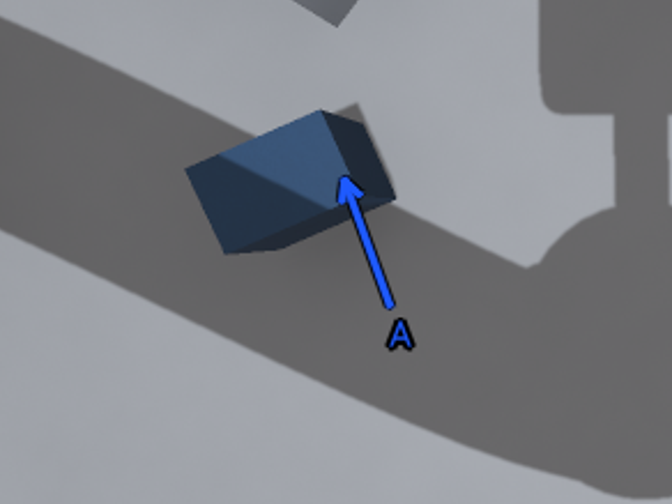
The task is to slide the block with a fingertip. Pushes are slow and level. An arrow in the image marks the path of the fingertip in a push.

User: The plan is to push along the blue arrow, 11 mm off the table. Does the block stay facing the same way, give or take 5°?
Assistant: No.
